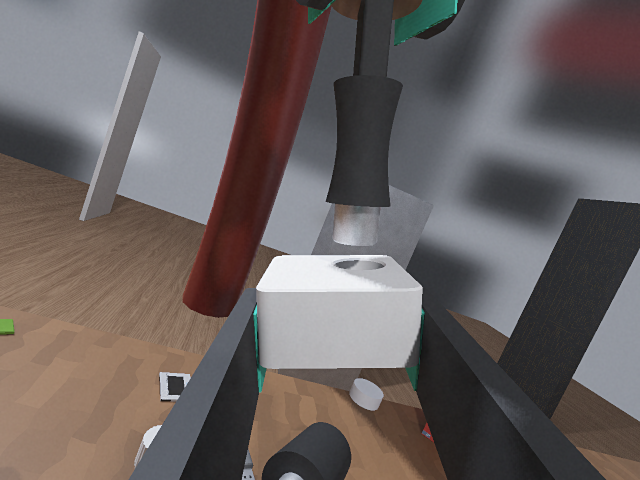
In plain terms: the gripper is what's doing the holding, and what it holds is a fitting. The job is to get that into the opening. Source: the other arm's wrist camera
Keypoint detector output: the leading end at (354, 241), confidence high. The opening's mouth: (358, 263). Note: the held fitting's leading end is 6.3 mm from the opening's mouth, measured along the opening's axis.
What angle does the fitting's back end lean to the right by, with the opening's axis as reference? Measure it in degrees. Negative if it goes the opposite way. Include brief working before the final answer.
Leading end at (354, 241)
50 mm back along its center line: (371, 35)
If it were straight, that would be at (357, 37)
The difference has a component of 14.6 px to the right
At about 4.21 px/mm, that's 14.6 / 4.21 = 3.5 mm
Its back end leans asin(3.5 / 50) = 4° that way, so its leading end points to the left
=> 4

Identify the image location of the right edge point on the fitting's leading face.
(375, 243)

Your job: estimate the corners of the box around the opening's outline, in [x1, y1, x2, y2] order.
[334, 258, 383, 269]

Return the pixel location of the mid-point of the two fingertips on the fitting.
(380, 18)

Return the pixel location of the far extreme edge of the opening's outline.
(358, 258)

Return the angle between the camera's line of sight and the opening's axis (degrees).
77 deg

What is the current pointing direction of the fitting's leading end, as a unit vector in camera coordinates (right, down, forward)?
[-0.06, 0.98, 0.18]

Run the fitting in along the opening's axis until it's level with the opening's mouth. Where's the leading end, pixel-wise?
(354, 264)
